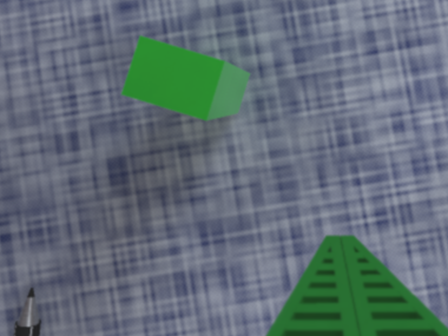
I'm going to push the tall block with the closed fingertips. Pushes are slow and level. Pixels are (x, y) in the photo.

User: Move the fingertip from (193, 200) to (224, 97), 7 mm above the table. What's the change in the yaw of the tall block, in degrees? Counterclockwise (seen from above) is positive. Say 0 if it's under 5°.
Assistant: 25
